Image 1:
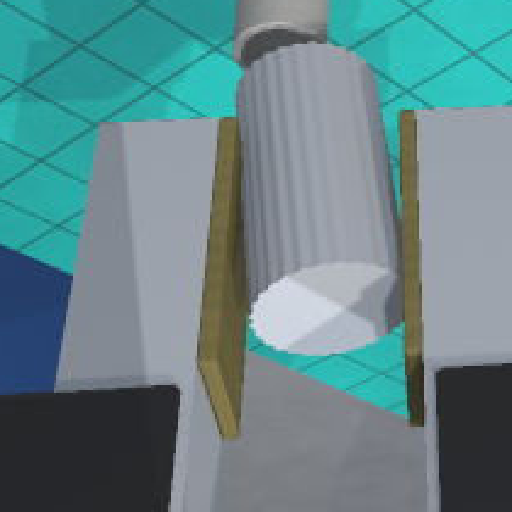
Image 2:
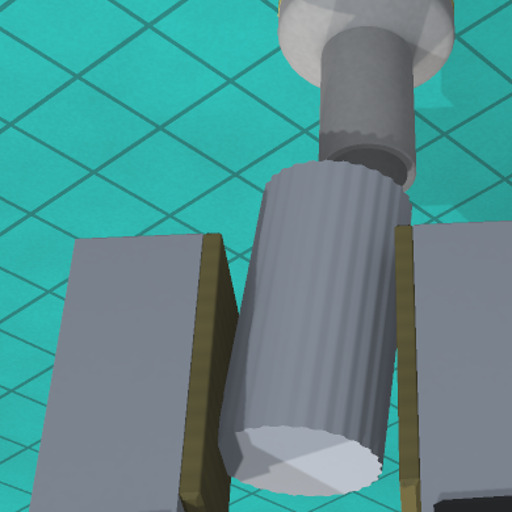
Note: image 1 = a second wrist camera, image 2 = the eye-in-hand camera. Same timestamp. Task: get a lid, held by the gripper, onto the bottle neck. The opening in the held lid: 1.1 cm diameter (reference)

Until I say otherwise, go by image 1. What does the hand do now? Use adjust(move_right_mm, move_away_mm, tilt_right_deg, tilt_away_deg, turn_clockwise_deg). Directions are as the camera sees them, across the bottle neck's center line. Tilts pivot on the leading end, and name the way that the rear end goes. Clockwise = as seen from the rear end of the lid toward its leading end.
adjust(-3.1, -0.7, -6, 5, 0)
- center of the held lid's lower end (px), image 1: (306, 91)
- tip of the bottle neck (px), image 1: (280, 54)
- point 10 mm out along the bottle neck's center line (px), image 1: (275, 125)
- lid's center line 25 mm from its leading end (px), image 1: (328, 278)
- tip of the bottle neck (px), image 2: (367, 174)
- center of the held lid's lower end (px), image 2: (338, 203)
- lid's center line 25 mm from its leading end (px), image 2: (303, 425)
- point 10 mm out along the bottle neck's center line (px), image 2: (367, 249)
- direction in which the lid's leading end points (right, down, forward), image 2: [0.03, -0.79, 0.61]
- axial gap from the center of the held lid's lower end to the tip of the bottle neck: 4.7 mm
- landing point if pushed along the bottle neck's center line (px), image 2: (338, 169)
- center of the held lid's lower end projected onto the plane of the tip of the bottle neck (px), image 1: (308, 59)
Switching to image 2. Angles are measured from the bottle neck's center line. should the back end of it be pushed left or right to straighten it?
right
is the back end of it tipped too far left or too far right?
left
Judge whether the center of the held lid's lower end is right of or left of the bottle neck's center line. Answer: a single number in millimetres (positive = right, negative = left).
-3.1
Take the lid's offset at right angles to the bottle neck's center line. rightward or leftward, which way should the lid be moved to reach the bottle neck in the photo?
rightward
